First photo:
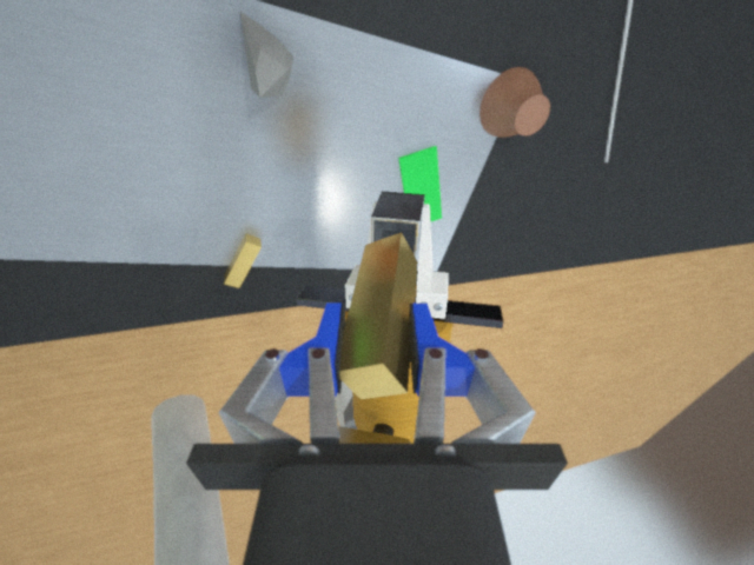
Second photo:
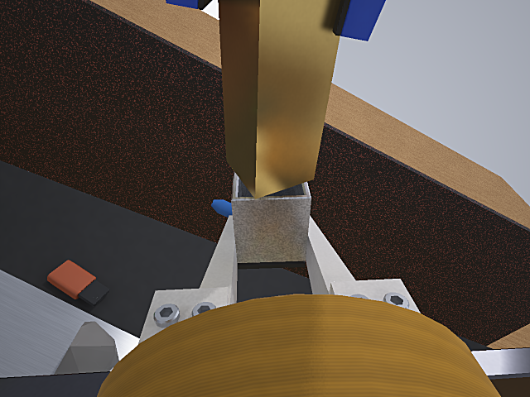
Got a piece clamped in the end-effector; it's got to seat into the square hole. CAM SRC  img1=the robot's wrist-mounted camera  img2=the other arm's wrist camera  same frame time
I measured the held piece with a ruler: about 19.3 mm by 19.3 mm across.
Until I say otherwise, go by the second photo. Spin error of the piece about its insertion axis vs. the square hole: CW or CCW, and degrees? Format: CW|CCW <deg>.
CCW 26.9
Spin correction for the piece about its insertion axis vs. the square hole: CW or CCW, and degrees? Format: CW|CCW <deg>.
CW 26.9
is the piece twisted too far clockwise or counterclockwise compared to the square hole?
counterclockwise
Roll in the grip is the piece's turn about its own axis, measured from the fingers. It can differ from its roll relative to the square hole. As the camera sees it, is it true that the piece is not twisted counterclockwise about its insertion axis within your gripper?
No
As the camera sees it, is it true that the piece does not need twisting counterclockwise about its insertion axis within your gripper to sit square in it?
Yes
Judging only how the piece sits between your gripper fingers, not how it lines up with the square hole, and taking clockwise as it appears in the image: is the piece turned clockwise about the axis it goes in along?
No
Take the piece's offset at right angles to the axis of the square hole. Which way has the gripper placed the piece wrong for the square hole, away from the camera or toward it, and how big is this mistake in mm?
Toward the camera, 4.1 mm.
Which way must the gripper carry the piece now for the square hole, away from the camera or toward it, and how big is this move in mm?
Away from the camera, 4.1 mm.
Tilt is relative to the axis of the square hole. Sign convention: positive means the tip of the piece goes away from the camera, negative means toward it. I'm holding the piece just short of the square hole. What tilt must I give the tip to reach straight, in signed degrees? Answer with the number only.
-6.1
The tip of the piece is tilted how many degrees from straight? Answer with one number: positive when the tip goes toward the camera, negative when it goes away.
-6.1°
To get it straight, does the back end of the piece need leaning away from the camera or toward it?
Away from the camera
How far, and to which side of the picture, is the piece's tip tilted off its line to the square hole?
3.0° to the left
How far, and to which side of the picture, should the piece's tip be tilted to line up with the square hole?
3.0° to the right
